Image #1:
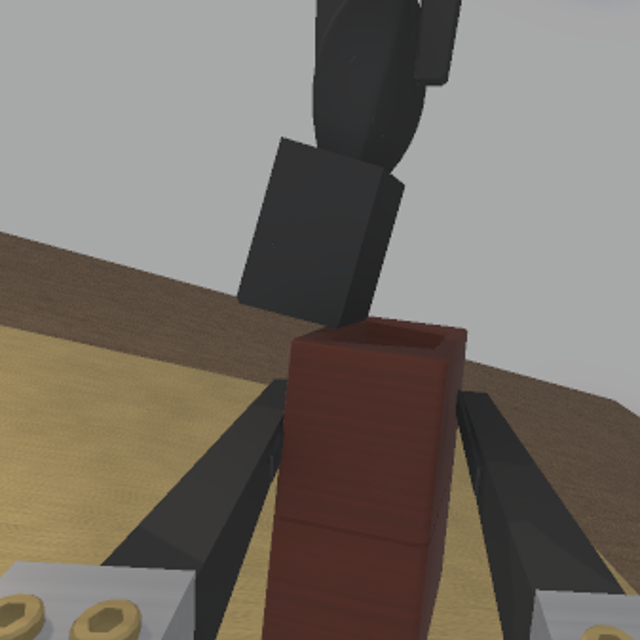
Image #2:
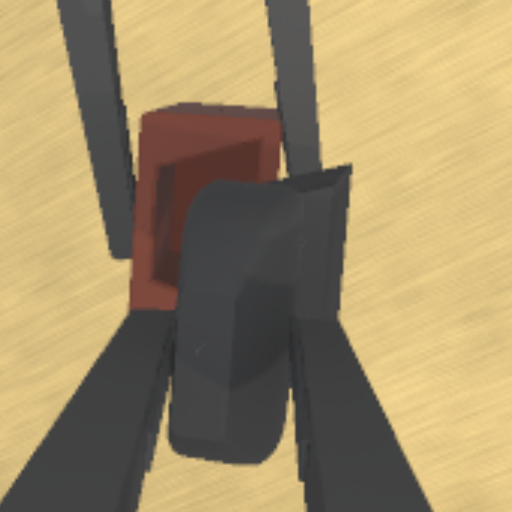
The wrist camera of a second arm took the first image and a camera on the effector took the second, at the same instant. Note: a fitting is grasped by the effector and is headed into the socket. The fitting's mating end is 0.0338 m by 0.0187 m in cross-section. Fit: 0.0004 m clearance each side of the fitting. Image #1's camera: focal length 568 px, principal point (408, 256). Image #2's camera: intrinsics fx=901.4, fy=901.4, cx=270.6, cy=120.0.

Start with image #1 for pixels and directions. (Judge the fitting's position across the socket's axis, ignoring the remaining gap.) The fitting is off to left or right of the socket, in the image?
Left
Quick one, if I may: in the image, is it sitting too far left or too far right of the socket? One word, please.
left
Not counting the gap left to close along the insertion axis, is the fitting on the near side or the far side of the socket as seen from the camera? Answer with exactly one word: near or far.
far
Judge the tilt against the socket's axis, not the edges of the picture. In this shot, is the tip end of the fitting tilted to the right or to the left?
It's tilted to the left.
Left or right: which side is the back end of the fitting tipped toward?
Right
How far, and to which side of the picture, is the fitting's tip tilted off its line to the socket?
10° to the left
